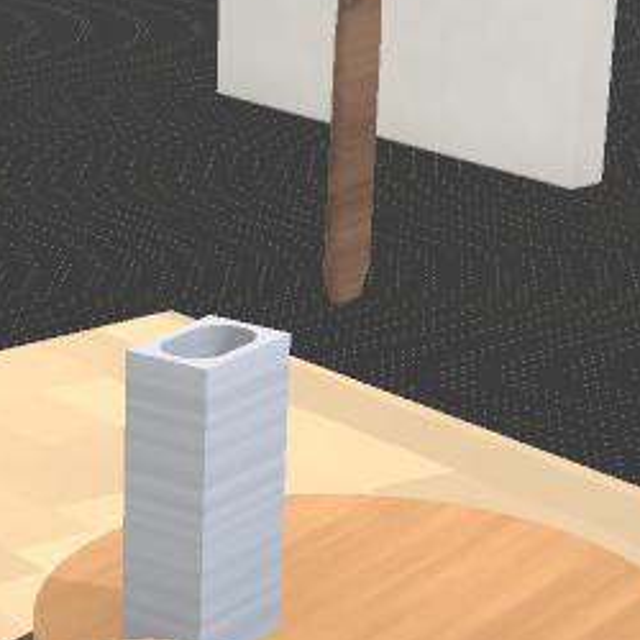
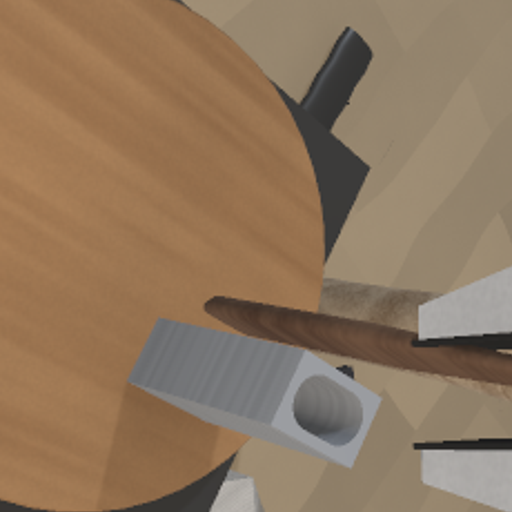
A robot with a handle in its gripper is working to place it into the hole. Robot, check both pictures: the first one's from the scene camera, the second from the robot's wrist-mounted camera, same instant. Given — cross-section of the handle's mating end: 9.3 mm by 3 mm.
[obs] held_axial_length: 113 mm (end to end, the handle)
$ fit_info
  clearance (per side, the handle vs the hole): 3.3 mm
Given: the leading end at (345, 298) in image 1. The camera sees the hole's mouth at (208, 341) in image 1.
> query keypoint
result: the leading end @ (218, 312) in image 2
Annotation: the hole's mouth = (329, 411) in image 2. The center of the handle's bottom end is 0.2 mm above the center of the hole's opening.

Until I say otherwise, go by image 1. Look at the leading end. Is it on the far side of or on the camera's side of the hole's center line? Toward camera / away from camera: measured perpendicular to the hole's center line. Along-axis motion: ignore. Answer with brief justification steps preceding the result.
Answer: Image 1: leading end at (345, 298), hole at (208, 341)
Image 2: leading end at (218, 312), hole at (329, 411)
Let g be the gap along the axis, d the offset away from image 1's camera, and s the offset to the right in image 1
s ≈ 18.6 mm
In image 1 it looks 6.4 mm out along the axis: 0.95 g + 0.31 d - 0.01 s = 6.4
In image 2 it looks -19.4 mm out along the axis: 0.66 g - 0.7 d - 0.28 s = -19.4
Solving: g = 0.2 mm, d = 20.5 mm
=> Far side
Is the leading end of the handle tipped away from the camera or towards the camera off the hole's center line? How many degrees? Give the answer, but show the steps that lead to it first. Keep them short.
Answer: If it were straight, the handle would be seen about 73° from end-on
It's seen about 73° from end-on
Its tail end leans 73 - 73 = 0°
=> 0°
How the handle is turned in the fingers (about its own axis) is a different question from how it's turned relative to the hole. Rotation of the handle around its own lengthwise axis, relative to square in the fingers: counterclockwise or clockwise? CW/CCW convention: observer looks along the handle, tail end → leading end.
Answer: Clockwise
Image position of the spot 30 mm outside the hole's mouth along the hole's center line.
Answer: (214, 124)
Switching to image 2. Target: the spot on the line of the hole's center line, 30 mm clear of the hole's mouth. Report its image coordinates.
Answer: (460, 447)
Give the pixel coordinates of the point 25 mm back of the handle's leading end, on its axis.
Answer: (326, 334)
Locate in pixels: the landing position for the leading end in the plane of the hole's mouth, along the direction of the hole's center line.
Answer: (217, 312)
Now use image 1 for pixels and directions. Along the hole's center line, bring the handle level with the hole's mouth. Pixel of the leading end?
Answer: (345, 299)
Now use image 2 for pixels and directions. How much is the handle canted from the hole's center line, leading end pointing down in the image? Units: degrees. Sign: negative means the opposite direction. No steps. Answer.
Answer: 0
